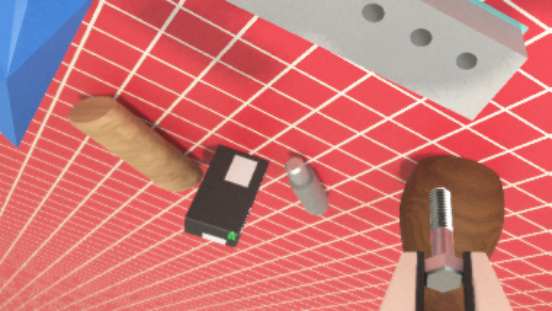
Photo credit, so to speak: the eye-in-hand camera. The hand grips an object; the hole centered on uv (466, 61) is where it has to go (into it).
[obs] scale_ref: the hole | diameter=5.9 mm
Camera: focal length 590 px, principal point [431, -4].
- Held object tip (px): [440, 194]
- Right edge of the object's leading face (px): [450, 193]
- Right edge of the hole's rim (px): [477, 60]
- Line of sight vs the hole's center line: 37°
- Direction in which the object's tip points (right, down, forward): [-0.03, -0.53, 0.85]
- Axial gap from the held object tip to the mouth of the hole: 3.57 cm
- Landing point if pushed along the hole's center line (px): [438, 92]
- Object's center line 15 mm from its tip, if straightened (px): [441, 251]
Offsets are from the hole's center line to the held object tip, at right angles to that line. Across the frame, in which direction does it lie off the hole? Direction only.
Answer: left
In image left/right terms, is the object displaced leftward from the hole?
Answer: Yes
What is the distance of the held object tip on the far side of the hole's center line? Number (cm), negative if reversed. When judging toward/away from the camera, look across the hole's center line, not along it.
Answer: 1.07
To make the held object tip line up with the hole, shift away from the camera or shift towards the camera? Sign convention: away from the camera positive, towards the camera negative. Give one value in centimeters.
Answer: -1.07
